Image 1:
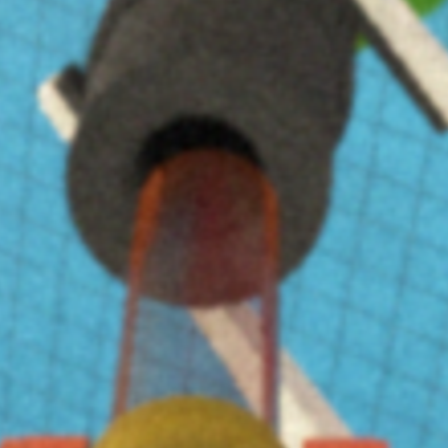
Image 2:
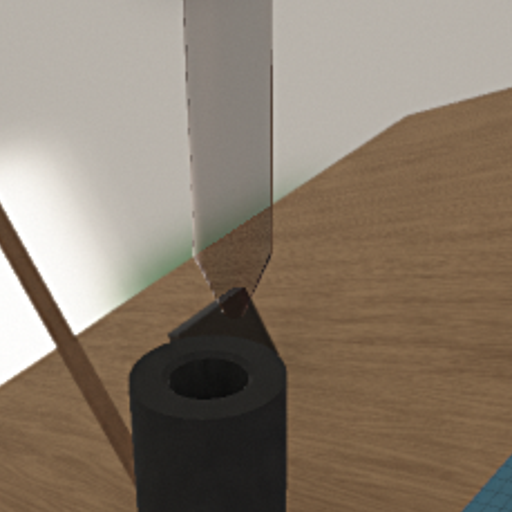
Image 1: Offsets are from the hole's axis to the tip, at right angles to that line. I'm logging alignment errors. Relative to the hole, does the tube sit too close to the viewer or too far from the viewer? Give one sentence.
It sits too close to the viewer.
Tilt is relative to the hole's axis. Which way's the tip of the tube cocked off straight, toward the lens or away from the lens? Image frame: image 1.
Toward
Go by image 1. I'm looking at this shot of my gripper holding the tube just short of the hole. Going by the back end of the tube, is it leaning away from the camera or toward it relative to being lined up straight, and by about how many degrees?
Away from the camera, 2°
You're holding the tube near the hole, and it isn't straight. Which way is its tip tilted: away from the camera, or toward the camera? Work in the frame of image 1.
toward
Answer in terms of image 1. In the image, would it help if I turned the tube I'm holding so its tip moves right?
Yes
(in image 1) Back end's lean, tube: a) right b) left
a
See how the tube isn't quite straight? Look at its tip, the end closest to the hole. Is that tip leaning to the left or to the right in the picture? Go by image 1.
Left
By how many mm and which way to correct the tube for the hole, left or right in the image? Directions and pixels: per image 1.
1 mm left
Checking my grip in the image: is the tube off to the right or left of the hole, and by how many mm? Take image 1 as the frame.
Right, 1 mm
